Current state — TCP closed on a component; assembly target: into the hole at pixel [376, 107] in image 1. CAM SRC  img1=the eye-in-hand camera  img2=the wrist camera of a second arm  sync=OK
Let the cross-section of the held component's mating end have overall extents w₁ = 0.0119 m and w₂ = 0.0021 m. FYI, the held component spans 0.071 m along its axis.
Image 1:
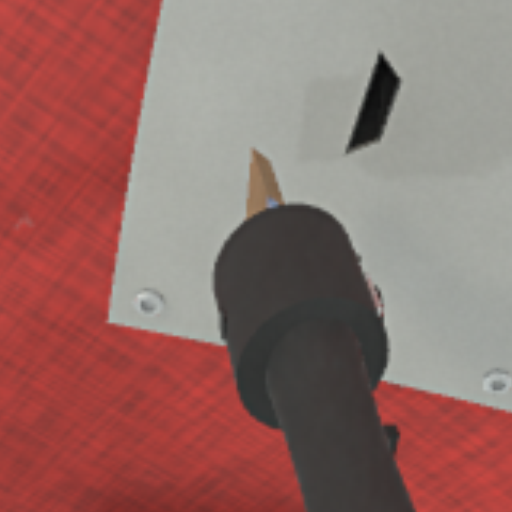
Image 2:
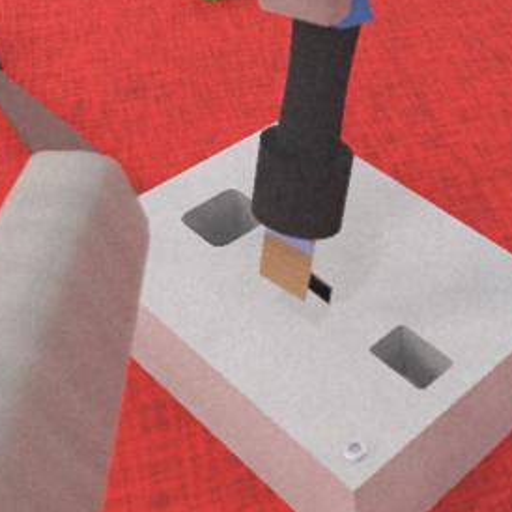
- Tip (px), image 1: (256, 187)
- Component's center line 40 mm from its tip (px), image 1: (337, 445)
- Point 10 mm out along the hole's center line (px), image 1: (373, 146)
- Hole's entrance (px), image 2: (311, 281)
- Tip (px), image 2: (285, 286)
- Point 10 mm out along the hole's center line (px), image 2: (307, 247)
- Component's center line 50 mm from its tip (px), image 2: (323, 39)
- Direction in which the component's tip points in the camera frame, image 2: [-0.22, 0.87, 0.45]
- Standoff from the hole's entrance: 12.6 mm
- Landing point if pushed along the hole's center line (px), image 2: (292, 330)
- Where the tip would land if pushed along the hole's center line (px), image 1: (269, 135)

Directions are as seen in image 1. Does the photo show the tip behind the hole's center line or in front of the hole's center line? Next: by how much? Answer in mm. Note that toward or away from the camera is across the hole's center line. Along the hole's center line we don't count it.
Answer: Behind, 6.0 mm

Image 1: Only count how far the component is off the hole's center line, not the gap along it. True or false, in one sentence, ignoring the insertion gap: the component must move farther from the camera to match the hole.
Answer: False, it must not move farther from the camera.

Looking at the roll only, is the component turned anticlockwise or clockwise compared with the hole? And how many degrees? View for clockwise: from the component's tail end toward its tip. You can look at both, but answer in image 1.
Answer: Anticlockwise, 8°

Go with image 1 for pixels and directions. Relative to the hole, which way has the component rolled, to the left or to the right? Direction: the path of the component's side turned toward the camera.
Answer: Left

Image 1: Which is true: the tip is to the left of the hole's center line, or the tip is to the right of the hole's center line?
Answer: Left

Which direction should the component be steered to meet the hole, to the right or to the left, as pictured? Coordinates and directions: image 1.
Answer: It should be steered to the right.

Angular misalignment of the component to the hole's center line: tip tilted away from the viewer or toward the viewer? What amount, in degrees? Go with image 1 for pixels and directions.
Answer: Toward, 2°

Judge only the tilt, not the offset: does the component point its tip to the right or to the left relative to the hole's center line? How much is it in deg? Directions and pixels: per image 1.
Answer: Left, 17°

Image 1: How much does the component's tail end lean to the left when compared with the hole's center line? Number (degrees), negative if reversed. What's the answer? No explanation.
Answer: -17

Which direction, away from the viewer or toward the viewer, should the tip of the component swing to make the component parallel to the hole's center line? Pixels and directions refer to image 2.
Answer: Away

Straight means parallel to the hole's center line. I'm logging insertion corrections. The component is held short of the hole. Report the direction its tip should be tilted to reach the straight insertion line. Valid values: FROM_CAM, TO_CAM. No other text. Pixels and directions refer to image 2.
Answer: FROM_CAM
